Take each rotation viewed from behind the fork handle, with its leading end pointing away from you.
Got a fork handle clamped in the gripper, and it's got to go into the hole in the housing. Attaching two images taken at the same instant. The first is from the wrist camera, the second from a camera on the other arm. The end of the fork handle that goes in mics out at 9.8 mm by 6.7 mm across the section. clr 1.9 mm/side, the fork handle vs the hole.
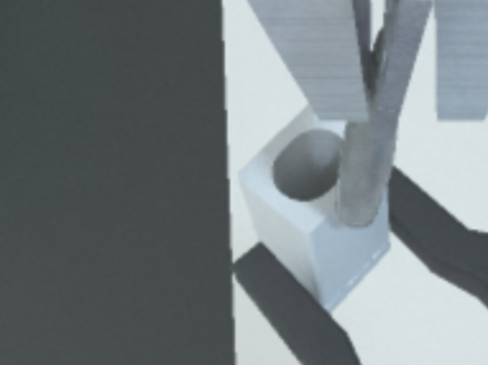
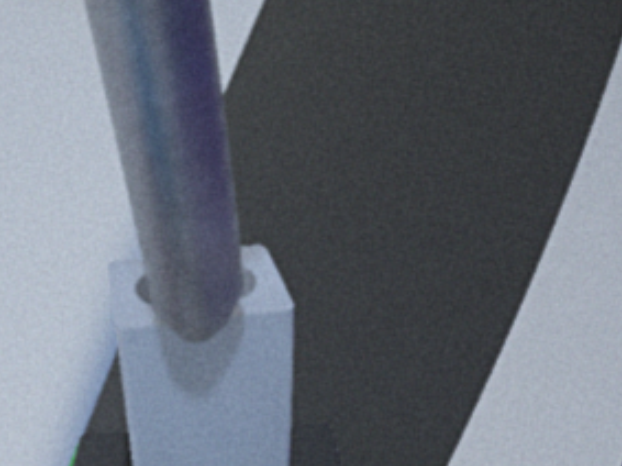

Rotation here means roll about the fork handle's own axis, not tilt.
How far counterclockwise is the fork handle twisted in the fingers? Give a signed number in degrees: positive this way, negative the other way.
-5
